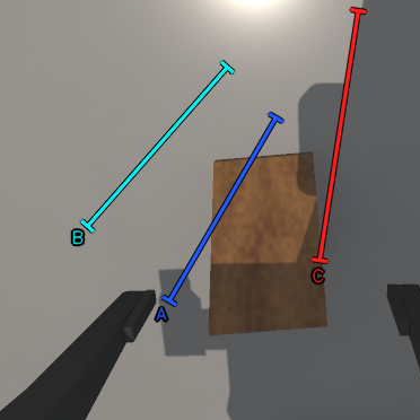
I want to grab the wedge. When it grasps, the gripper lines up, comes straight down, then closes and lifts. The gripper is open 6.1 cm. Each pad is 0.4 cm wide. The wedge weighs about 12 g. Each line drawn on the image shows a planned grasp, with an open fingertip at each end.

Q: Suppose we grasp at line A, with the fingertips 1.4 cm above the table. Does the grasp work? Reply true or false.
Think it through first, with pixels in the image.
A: Open fingertips: (169, 300) and (275, 117)
Way in: clear.
The fingers overlap it by 0.7 cm from their tips.
They meet a corner or a slope.
That's too steep for friction to hold.
Answer: false
